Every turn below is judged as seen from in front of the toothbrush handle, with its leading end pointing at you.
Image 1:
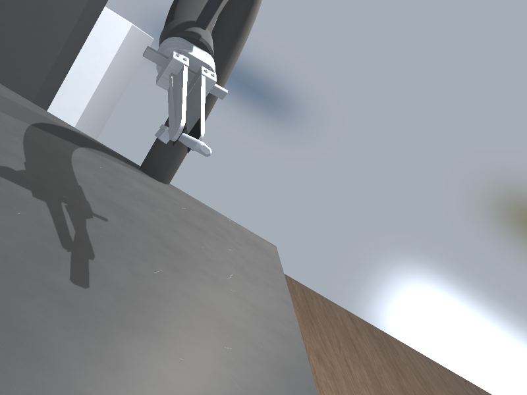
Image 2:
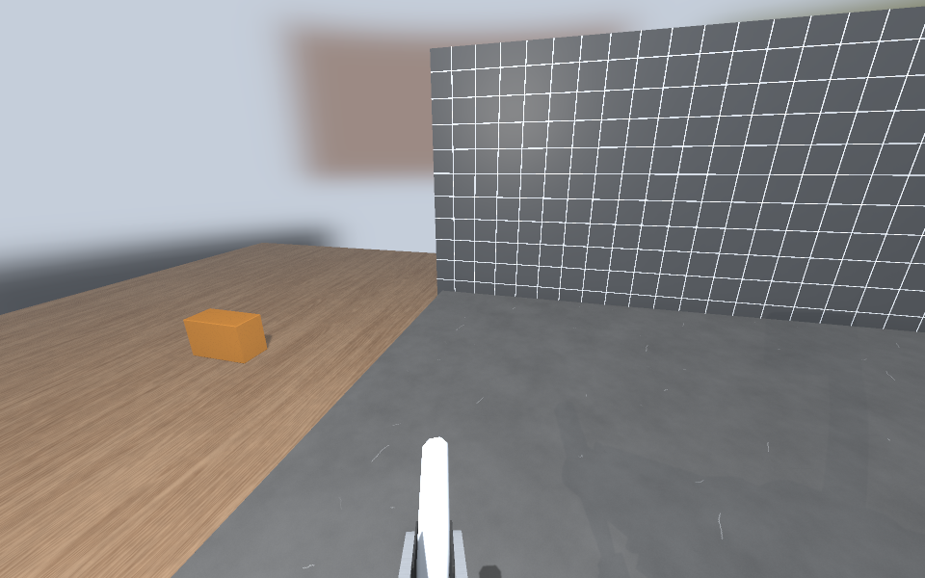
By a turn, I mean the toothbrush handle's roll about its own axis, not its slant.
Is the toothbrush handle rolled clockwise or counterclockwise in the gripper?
clockwise

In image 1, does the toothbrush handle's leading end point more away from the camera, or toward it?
toward

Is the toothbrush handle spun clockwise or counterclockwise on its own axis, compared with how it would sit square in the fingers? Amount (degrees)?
clockwise, 14°
